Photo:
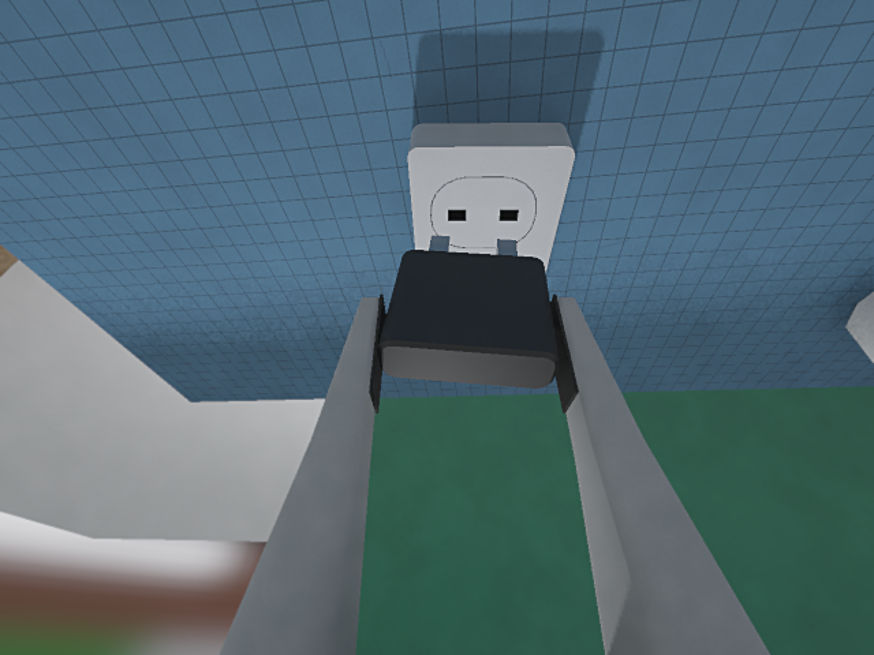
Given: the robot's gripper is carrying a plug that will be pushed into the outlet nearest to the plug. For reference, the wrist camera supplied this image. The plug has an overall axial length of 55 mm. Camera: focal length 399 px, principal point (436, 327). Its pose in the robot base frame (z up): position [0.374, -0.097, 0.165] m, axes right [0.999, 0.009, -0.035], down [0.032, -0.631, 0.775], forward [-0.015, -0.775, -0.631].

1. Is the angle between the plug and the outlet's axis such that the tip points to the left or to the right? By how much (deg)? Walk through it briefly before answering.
Tip at (473, 241)
50 mm back along its center line: (466, 352)
If it were straight, that would be at (477, 365)
The difference has a component of 9.6 px to the left
At about 3.93 px/mm, that's 9.6 / 3.93 = 2.4 mm
Its back end leans asin(2.4 / 50) = 3° that way, so its tip points to the right
Answer: Right, 3 deg
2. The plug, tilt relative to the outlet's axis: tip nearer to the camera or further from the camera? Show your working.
If it were straight, the plug would be seen about 39° from end-on
It's seen about 33° from end-on
Its back end leans 39 - 33 = 6° nearer to the camera, so its tip points further from the camera
Answer: Further
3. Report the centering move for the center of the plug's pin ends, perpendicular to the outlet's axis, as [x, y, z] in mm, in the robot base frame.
[6.2, -15.4, 0.0]
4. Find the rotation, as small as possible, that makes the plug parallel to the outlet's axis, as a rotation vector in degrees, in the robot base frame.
[5, 4, 0]
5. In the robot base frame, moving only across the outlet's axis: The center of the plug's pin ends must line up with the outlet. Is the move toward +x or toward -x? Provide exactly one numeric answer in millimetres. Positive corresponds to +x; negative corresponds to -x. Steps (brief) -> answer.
Move to the right ≈ 4.1 mm, along [0.99, 0.13, 0.00]
Move further from the camera ≈ 16.1 mm, along [0.13, -0.99, 0.00]
x: 4.1 × 0.99 + 16.1 × 0.13 = 6.2 mm
Answer: 6.2
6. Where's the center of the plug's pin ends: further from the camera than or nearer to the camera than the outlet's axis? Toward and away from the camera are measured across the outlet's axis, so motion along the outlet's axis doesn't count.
Nearer
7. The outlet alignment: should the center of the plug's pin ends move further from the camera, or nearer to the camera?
Further
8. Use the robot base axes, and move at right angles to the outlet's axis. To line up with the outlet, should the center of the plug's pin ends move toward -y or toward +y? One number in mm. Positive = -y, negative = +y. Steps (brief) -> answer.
Move to the right ≈ 4.1 mm, along [0.99, 0.13, 0.00]
Move further from the camera ≈ 16.1 mm, along [0.13, -0.99, 0.00]
y: 4.1 × 0.13 + 16.1 × -0.99 = -15.4 mm
Answer: 15.4
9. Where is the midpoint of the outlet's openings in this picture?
(482, 215)
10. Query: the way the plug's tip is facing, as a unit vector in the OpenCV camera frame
[0.10, -0.71, 0.70]
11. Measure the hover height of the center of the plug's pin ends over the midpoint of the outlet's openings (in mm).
37.3 mm
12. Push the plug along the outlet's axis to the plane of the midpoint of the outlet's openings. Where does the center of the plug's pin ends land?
(471, 181)
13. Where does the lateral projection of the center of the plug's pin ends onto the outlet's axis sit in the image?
(486, 275)
